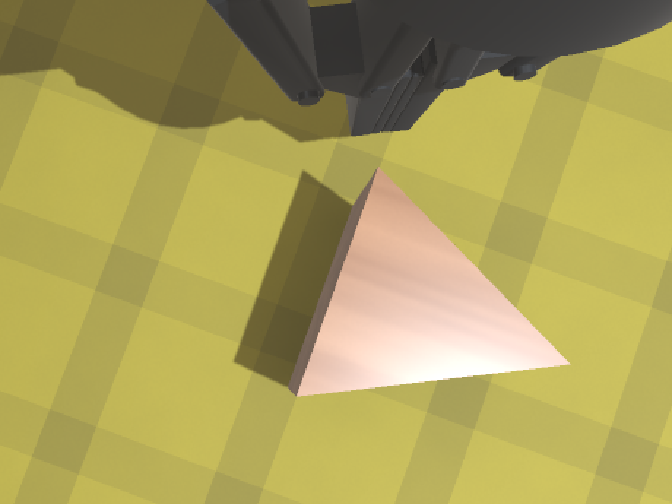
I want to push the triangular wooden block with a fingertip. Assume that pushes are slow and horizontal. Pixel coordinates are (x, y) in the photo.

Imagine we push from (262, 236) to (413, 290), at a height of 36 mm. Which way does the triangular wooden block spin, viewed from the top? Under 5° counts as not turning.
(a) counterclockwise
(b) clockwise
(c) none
b
